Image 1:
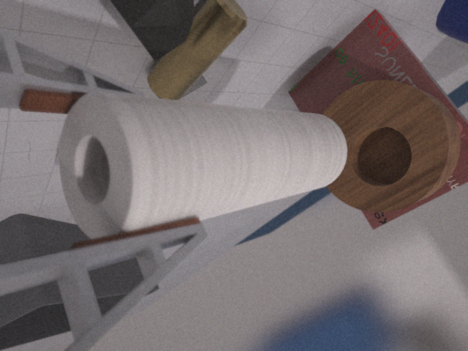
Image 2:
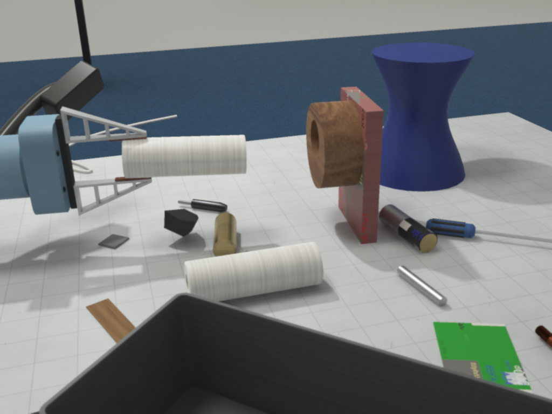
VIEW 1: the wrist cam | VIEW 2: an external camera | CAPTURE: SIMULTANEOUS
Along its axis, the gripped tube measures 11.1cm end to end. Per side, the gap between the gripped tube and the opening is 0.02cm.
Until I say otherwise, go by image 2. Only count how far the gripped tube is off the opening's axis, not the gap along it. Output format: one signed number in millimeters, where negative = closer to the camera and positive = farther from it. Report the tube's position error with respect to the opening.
-1.8

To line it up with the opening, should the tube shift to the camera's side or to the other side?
the other side

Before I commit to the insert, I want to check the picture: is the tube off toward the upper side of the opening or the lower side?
It's off toward the lower side in the picture.

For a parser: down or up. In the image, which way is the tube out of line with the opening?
down

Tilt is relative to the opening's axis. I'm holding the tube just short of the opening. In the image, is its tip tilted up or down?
Down

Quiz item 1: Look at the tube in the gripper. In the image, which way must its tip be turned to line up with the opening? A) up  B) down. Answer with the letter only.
A

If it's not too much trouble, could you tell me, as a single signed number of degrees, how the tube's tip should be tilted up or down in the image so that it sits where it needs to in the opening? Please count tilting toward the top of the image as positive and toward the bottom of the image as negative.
+3°
